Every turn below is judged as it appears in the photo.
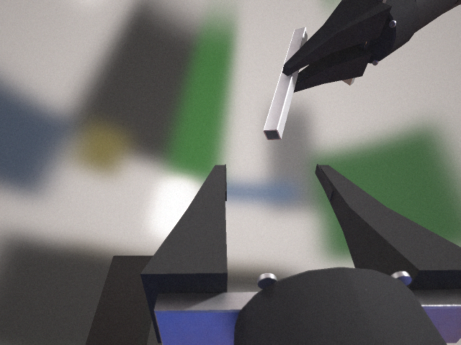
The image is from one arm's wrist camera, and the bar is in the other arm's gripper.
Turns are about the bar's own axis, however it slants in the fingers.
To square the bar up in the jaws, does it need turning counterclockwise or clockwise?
clockwise
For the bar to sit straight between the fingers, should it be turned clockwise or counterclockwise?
clockwise
